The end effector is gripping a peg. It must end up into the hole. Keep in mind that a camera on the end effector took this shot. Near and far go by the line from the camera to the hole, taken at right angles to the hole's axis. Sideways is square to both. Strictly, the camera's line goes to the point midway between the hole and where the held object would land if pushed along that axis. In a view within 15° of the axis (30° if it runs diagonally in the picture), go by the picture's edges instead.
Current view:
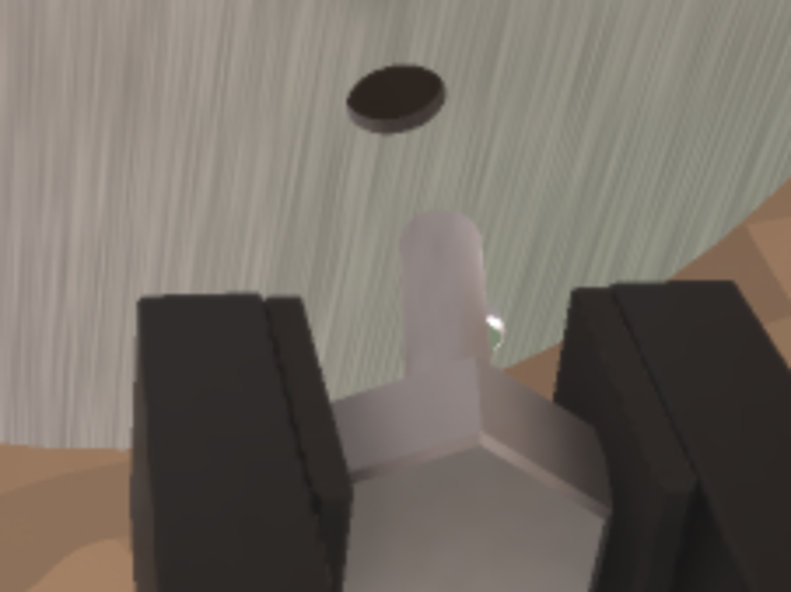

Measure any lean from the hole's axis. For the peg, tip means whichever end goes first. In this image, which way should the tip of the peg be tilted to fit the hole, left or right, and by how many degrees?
Left, 5 degrees
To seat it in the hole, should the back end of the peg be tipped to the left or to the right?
right
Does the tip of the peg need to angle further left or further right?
Further left
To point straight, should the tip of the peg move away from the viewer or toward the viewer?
toward
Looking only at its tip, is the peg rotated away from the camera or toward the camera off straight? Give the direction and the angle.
Away from the camera, 18°
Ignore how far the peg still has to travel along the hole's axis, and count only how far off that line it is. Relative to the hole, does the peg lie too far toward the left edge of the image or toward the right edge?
It lies too far toward the right edge.
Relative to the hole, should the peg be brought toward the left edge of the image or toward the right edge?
It should be brought toward the left edge.
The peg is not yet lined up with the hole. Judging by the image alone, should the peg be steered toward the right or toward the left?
Toward the left
